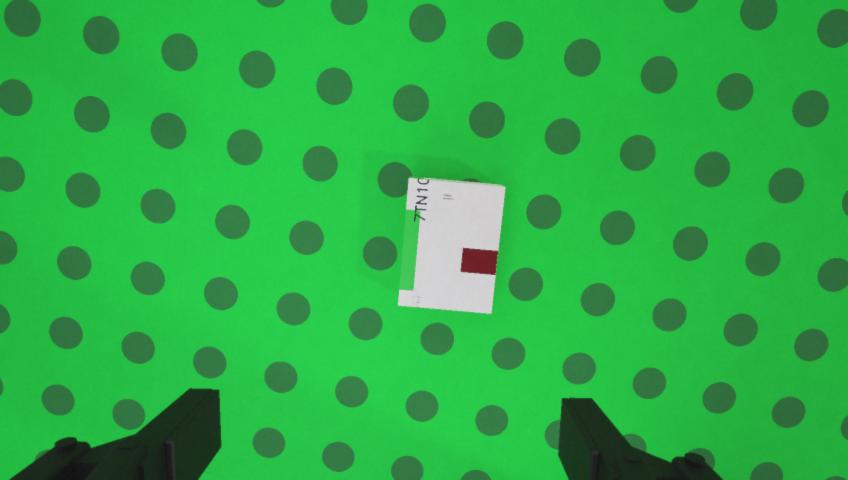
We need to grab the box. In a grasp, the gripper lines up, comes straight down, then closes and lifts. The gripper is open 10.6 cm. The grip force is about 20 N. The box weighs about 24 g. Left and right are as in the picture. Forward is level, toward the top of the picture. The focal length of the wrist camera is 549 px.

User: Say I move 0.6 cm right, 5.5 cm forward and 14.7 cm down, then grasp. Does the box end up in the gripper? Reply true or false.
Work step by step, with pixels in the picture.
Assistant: Open fingertips: (324, 203) and (512, 207)
Their height above the table: 1.6 cm
Way in: clear.
The fingers overlap it by 1.0 cm from their tips.
Width at the pads: 5.4 cm
Once gripped, the pads press on it head-on.
Weight: about 24 g
Center of mass: (449, 243), 2.2 cm horizontally from the middle of where it's gripped
The pads can hold that.
Answer: true
